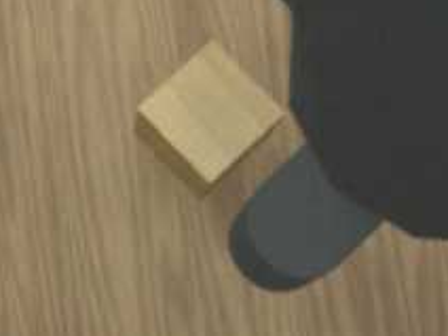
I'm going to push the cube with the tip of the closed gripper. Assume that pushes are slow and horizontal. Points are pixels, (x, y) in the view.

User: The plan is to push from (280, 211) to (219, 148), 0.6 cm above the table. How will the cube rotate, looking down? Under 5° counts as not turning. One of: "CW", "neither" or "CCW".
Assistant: neither
